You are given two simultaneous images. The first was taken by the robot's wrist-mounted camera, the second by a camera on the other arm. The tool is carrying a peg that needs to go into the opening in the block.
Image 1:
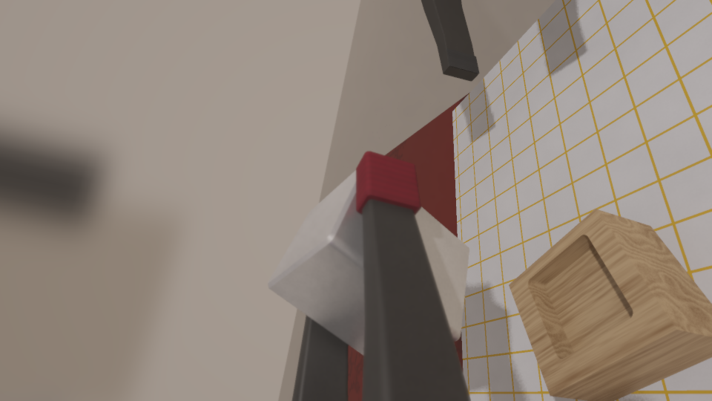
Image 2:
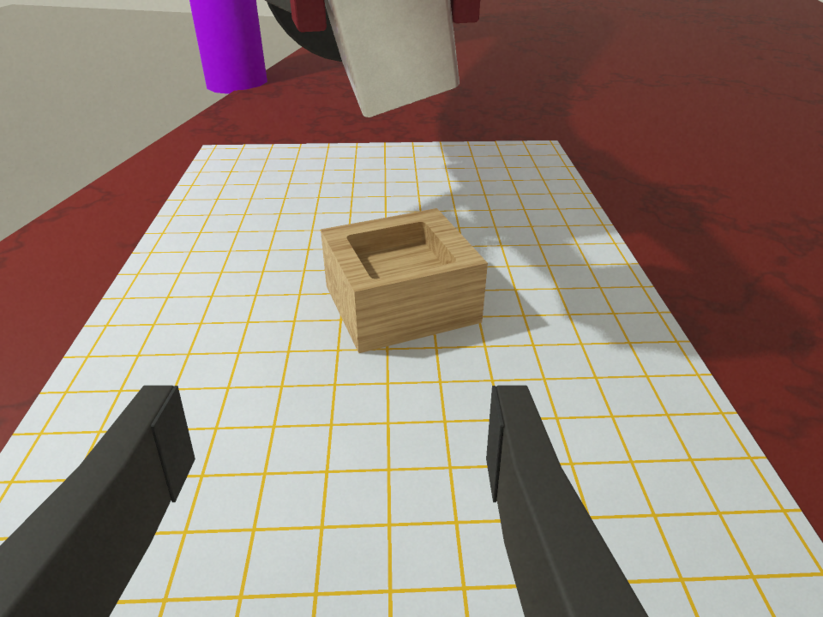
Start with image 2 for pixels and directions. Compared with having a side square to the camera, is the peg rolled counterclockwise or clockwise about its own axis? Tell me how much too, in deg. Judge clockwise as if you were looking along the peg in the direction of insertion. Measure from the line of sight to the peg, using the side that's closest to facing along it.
8° counterclockwise
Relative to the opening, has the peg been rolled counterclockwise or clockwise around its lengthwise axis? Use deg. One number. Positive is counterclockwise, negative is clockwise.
-6
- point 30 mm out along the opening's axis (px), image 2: [399, 189]
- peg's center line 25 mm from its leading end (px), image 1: [376, 268]
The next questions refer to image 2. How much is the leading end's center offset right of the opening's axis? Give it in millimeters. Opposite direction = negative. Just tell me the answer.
+0.6
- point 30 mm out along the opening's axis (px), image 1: [517, 283]
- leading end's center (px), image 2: [399, 74]
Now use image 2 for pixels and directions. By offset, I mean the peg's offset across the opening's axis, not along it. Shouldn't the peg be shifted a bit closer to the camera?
Yes
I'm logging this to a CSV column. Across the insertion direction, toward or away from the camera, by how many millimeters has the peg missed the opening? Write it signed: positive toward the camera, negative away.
-17.0
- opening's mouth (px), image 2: [399, 248]
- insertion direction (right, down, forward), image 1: [0.93, 0.24, 0.28]
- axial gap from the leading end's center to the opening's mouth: 74.1 mm
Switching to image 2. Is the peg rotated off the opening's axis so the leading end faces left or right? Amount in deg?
10° right
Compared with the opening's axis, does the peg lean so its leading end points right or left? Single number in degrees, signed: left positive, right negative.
-10
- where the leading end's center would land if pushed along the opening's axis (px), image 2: [400, 230]
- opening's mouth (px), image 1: [572, 295]
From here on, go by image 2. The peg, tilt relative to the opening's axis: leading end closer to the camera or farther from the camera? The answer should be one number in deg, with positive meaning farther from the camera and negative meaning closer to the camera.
+22
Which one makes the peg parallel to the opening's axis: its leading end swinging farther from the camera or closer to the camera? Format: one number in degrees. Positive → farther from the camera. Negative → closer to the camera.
-22
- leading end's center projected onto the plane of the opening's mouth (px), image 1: [577, 335]
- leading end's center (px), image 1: [425, 307]
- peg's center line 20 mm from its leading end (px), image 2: [390, 31]
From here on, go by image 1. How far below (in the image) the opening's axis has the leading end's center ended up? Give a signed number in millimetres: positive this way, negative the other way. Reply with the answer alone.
+16.4
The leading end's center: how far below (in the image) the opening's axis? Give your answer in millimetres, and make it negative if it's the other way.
+16.4
